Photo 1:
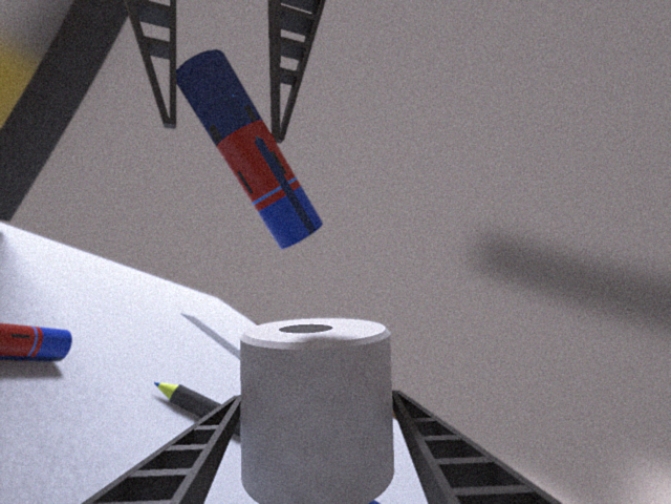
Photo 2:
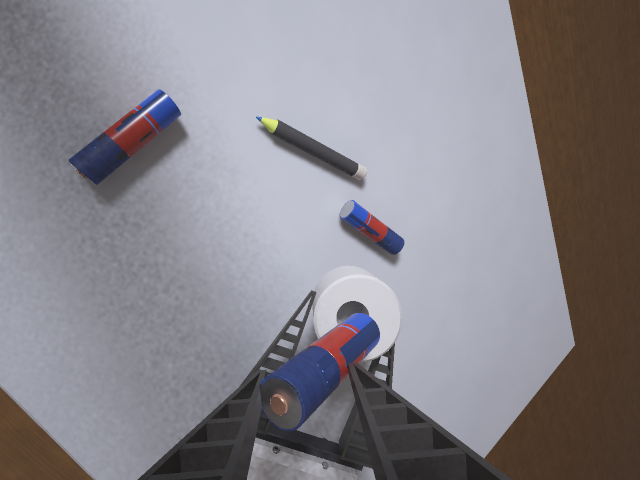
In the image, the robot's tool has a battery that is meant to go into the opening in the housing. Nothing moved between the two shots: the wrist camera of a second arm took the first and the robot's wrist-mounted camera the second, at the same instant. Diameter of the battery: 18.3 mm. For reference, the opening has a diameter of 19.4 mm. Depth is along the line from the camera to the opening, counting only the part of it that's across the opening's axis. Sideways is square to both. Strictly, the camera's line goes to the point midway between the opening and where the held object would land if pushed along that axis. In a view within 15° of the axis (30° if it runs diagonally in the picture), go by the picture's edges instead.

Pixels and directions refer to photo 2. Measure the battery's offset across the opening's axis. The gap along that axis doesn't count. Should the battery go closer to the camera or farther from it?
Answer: Farther
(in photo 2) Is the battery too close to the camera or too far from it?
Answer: Too close
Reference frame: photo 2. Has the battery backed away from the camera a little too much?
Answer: No
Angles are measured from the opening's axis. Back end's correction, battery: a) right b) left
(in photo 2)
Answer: a
